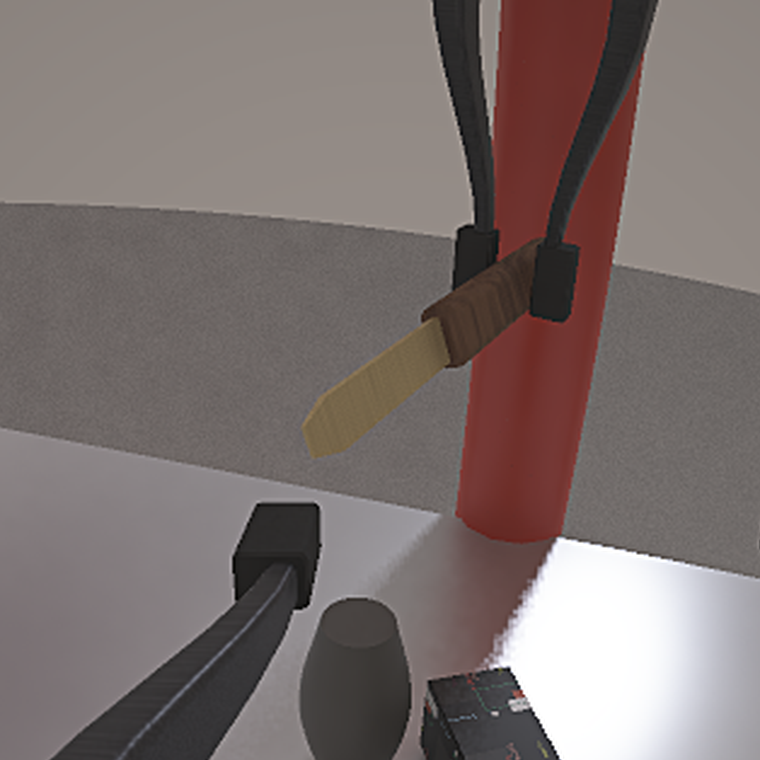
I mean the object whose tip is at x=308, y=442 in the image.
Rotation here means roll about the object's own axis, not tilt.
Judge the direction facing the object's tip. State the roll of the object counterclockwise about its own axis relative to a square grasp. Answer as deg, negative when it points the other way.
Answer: 21
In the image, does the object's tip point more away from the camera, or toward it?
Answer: Toward
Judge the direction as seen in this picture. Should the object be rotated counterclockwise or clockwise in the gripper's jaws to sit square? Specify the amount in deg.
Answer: 21° clockwise
